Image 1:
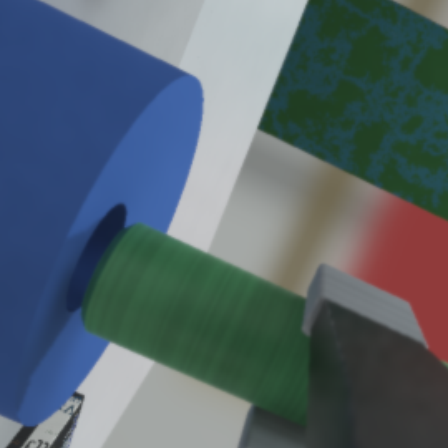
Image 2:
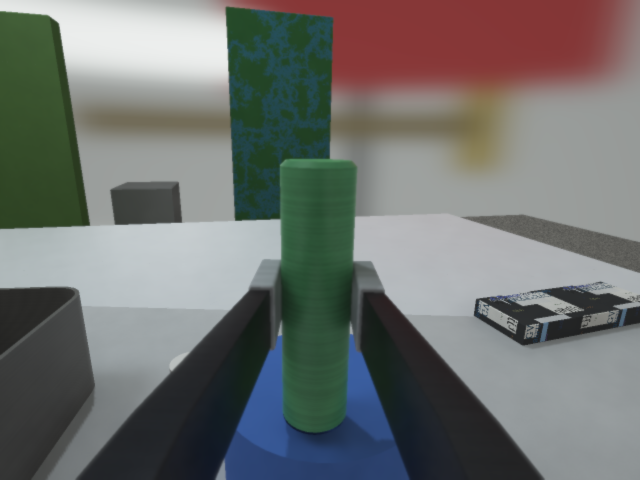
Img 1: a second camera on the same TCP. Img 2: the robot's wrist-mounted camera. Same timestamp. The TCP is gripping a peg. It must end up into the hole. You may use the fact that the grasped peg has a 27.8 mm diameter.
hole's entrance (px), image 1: (98, 257)
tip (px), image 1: (107, 273)
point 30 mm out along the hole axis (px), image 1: (213, 309)
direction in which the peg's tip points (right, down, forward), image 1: [-0.90, -0.42, -0.10]
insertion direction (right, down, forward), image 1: [-0.90, -0.42, -0.10]
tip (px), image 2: (314, 411)
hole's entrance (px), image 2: (314, 410)
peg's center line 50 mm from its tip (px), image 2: (316, 306)
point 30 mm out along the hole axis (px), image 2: (315, 352)
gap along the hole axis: 5.0 mm
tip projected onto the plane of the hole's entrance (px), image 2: (314, 421)
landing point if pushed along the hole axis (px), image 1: (87, 264)
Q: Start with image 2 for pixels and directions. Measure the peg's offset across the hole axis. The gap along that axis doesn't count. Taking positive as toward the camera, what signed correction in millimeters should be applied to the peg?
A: -6.6 mm
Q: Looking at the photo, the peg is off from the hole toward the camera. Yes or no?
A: Yes
